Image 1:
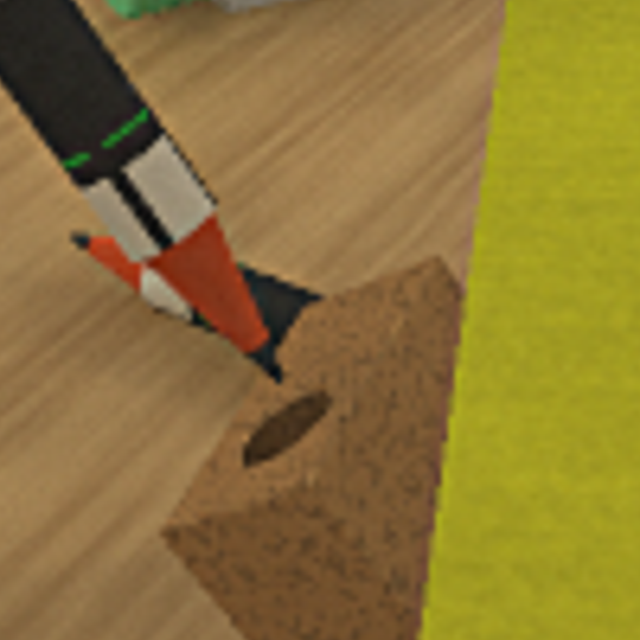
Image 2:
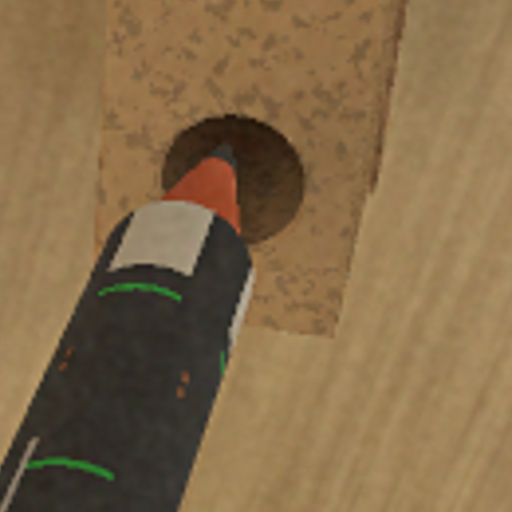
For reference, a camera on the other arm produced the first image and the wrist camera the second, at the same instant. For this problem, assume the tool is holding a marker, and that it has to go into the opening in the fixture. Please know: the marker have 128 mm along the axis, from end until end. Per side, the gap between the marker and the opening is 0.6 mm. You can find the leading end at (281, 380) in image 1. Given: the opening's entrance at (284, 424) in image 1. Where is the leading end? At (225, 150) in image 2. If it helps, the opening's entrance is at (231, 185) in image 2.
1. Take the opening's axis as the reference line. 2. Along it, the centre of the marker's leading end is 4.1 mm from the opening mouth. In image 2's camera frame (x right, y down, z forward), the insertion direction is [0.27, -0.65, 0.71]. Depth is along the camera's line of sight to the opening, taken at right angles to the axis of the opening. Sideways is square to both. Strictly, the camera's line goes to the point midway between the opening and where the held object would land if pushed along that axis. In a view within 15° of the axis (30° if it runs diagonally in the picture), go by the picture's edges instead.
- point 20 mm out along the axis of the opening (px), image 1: (208, 326)
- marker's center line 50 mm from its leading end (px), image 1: (92, 118)
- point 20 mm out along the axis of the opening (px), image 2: (201, 274)
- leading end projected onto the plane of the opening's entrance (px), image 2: (231, 133)
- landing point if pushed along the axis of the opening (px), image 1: (296, 400)
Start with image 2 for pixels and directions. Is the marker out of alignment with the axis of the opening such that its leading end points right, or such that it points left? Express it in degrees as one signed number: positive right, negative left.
1.1
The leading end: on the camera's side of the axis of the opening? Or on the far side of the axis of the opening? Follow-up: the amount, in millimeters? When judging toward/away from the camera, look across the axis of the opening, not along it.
camera's side, 6 mm
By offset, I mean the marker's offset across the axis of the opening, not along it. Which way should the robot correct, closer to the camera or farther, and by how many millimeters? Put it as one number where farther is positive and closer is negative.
+6 mm
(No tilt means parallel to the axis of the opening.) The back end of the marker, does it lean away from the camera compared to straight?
No
